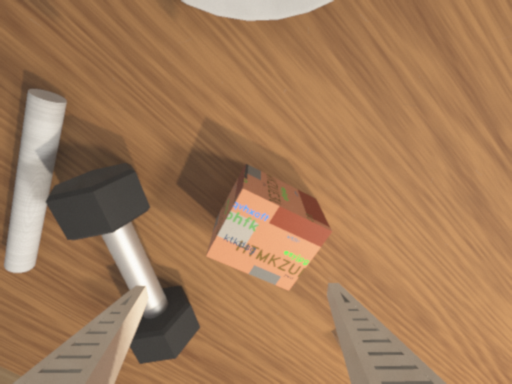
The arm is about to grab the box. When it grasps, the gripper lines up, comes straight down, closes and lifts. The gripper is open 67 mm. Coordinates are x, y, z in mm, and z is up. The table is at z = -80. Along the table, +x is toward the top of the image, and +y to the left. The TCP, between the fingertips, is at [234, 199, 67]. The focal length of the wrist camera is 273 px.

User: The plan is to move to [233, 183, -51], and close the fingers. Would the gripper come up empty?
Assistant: Yes.
